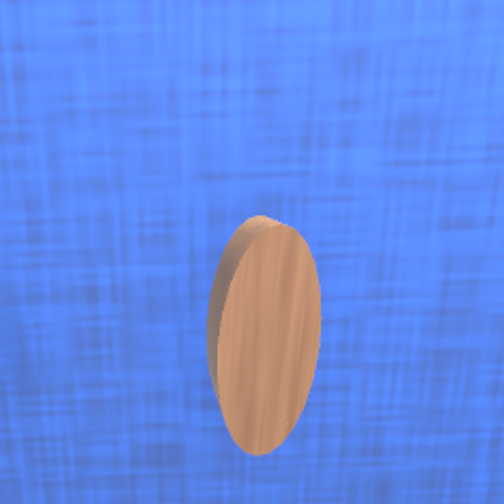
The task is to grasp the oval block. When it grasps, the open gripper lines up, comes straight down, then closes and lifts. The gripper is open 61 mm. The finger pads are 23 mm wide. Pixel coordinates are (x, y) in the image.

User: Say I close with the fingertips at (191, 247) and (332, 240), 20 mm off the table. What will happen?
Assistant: It's held firmly, and lifts cleanly.
